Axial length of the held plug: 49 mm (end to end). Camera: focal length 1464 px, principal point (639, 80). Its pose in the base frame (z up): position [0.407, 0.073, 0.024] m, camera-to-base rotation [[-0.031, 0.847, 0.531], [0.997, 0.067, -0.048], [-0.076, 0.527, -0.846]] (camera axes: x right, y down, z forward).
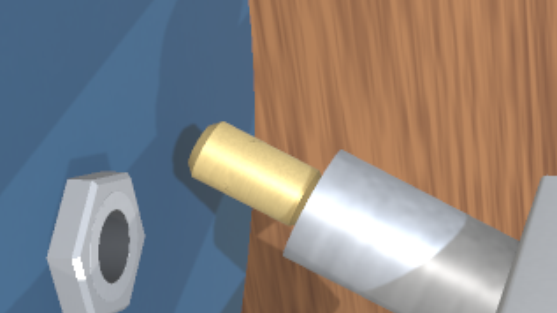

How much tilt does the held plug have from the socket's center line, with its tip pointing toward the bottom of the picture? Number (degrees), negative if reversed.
-25
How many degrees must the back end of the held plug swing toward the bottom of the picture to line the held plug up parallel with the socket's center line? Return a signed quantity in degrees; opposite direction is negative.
-25
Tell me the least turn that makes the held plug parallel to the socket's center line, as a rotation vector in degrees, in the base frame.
[-7, 0, 27]
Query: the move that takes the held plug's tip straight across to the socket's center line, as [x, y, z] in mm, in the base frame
[-1.5, -0.1, 16.2]
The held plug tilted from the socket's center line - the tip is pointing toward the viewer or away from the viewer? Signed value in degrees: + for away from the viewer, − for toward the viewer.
-11
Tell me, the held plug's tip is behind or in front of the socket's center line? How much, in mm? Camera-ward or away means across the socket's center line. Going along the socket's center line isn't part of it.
14 mm behind
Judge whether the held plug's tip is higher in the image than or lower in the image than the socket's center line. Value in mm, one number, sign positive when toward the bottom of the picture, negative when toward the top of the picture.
-9
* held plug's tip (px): (199, 144)
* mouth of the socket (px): (114, 246)
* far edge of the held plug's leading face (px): (204, 143)
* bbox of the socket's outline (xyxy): [97, 209, 129, 283]
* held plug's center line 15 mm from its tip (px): (353, 223)
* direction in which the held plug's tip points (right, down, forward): [-0.88, -0.47, -0.07]
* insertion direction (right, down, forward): [-1.00, -0.03, 0.07]
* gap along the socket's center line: 1 mm
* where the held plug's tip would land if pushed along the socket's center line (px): (188, 144)
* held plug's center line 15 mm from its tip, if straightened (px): (368, 149)
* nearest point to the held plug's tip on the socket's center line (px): (127, 246)
